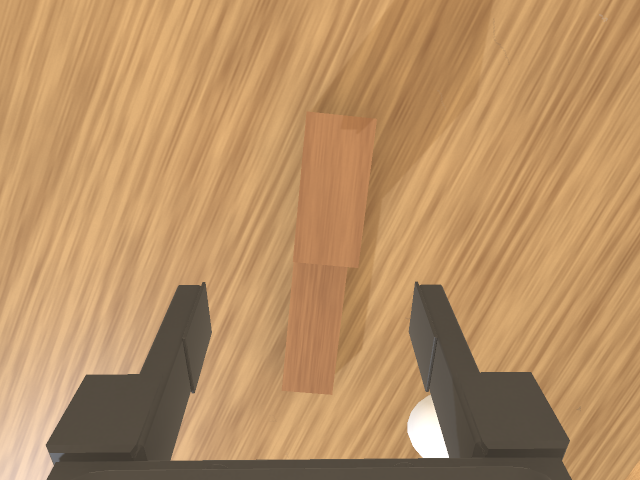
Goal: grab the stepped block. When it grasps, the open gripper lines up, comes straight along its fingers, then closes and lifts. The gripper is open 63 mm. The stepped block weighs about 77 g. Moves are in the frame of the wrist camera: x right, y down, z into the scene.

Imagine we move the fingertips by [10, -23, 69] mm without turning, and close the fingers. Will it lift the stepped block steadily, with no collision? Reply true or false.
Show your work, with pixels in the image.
Open fingertips: [265, 236] and [403, 236]
Their height above the table: 31 mm
Way in: clear.
The fingers overlap it by 26 mm from their tips.
Width at the pads: 27 mm
Once gripped, the pads press on it head-on.
Weight: about 77 g
Center of mass: [325, 226]
The pads can hold that.
Answer: true
